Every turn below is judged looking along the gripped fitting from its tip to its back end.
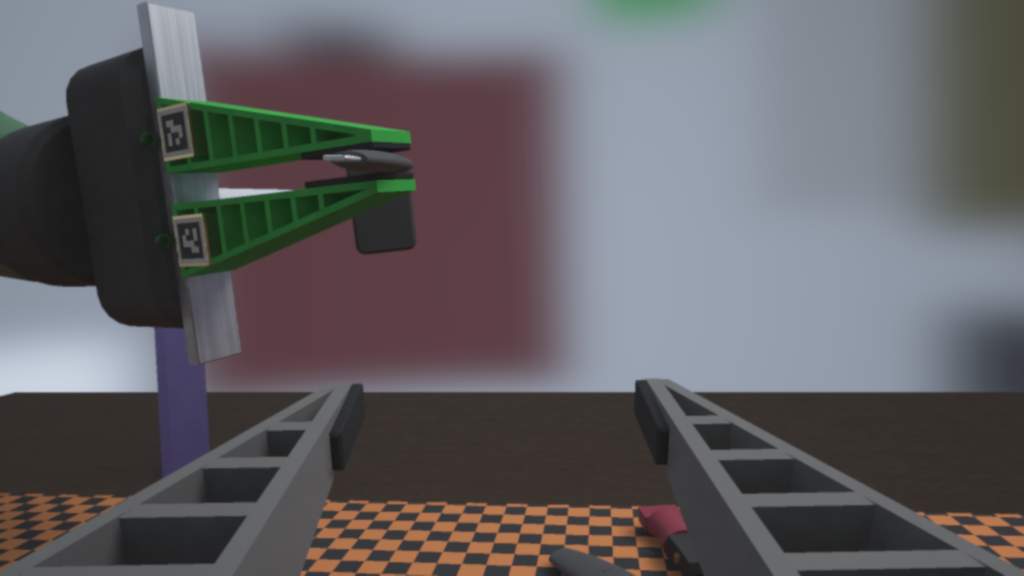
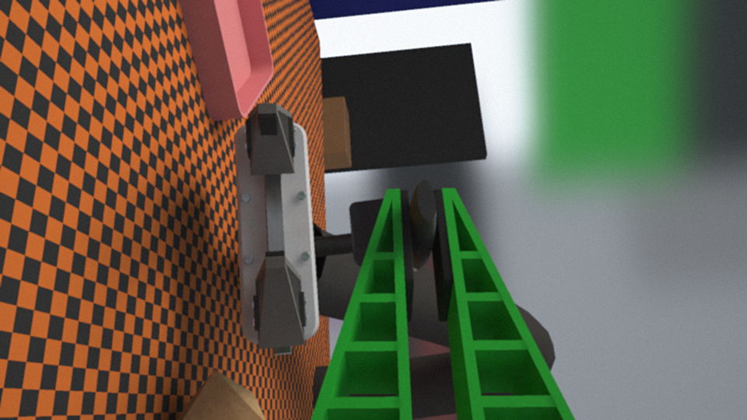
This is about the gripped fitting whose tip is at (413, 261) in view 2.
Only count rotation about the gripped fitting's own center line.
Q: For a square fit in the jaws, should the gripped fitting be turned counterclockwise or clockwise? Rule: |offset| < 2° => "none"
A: counterclockwise

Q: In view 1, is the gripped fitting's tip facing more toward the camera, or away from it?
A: toward
